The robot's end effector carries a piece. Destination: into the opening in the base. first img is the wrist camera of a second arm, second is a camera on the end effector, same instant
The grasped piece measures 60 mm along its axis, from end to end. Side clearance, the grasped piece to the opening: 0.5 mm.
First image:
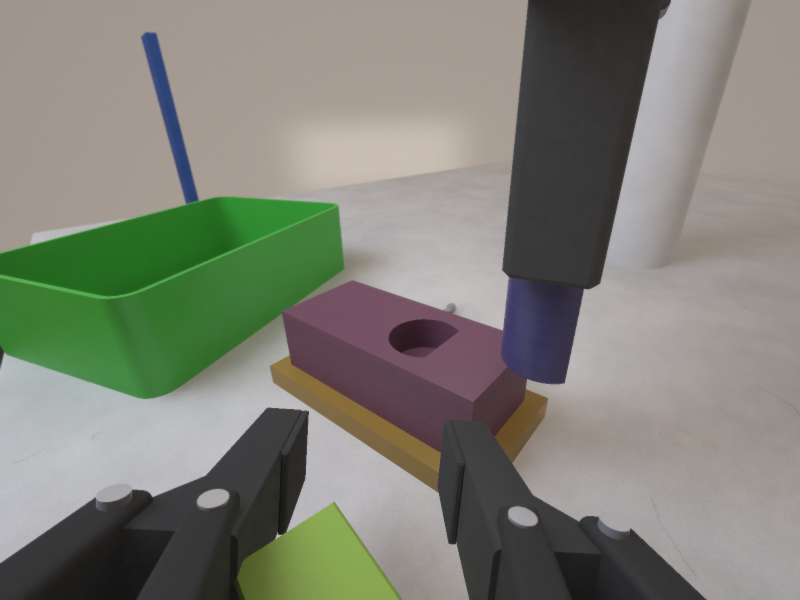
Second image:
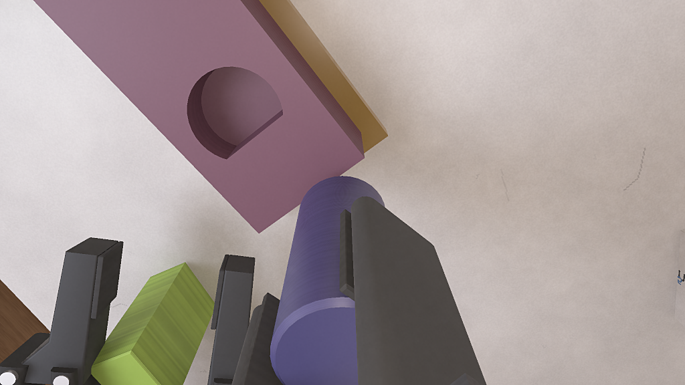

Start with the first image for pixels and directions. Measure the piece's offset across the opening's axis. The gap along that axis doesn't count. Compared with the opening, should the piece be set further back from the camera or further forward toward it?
Further back
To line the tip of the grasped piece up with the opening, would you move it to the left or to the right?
Left
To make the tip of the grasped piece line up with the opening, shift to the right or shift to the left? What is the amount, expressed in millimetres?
Left, 41.5 mm
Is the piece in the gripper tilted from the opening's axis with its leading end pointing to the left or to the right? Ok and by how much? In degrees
0 degrees
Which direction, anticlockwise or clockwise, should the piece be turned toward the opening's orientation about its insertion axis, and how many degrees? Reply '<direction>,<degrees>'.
clockwise,13
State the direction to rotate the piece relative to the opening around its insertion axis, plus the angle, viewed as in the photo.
clockwise, 13°
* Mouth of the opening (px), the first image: [424, 336]
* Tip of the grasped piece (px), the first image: [543, 360]
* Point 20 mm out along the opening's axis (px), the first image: [424, 289]
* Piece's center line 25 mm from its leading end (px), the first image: [554, 291]
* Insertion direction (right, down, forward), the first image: [0.03, 0.89, 0.45]
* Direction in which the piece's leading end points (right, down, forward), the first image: [0.03, 0.89, 0.45]
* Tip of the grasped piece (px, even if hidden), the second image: [342, 214]
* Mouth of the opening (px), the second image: [235, 116]
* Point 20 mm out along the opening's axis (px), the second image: [217, 135]
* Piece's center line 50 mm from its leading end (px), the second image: [342, 323]
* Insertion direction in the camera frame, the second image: [0.00, -0.40, 0.92]
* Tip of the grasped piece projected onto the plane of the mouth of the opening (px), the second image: [342, 209]
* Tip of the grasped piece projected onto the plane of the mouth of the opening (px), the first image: [541, 370]
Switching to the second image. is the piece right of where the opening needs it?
yes
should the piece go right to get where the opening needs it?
no
